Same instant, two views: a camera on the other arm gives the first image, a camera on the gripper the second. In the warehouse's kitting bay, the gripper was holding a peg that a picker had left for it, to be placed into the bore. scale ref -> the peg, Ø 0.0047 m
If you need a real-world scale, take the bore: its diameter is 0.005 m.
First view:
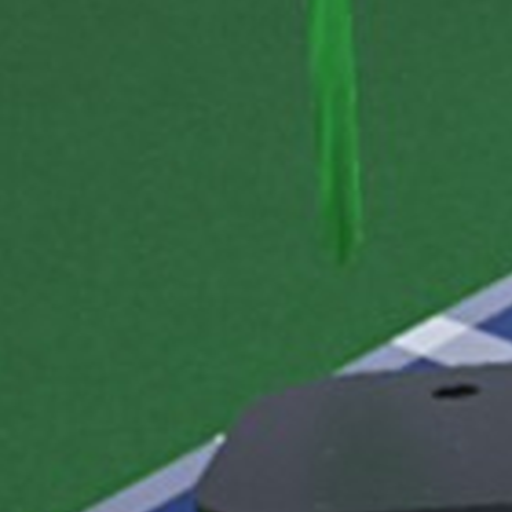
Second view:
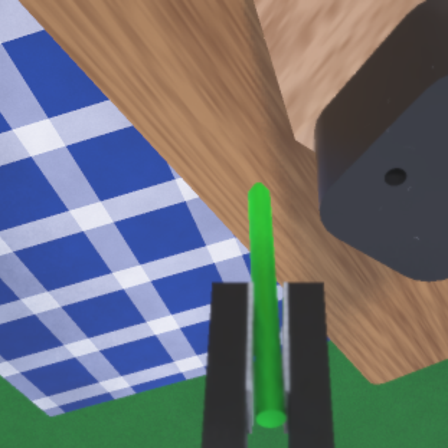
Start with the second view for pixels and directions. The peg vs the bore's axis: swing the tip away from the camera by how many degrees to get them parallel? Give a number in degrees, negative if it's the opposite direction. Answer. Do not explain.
-2

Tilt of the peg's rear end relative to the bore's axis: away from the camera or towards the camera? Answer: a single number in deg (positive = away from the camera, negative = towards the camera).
-2

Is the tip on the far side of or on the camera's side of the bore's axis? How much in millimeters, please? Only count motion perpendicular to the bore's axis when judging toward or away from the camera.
7.9 mm to the camera's side

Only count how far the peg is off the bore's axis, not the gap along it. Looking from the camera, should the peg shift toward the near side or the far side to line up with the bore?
Far side

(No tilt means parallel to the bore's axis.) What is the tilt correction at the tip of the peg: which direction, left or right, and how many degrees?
Right, 3°
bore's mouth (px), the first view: (455, 391)
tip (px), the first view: (341, 262)
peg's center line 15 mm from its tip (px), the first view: (334, 131)
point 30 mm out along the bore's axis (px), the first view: (425, 102)
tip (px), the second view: (258, 186)
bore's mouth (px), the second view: (395, 177)
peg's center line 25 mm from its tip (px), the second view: (262, 265)
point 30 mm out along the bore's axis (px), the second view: (412, 271)
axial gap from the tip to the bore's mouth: 8.2 mm
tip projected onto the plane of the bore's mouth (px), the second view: (258, 163)
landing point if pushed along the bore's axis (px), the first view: (349, 331)
